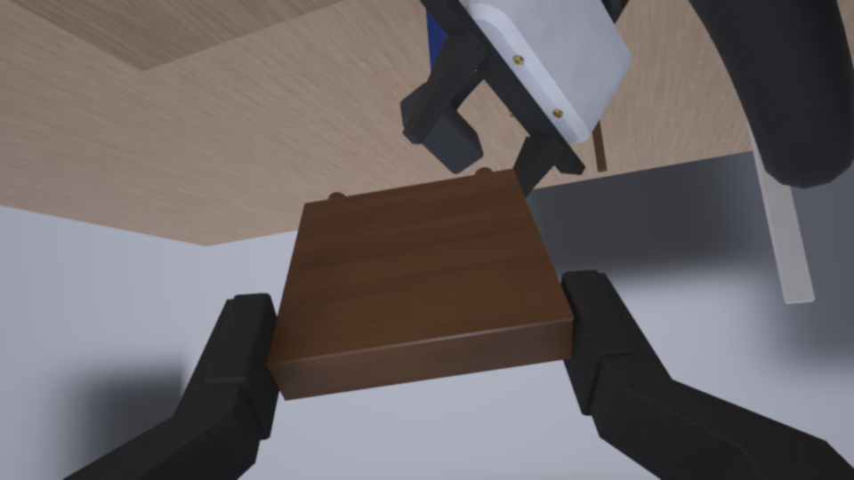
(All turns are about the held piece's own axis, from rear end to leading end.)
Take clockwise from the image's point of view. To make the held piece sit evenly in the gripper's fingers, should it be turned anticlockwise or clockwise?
clockwise

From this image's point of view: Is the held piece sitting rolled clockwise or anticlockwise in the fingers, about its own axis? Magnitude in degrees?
7° anticlockwise

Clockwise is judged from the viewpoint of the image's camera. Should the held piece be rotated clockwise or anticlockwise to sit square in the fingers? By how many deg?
7° clockwise
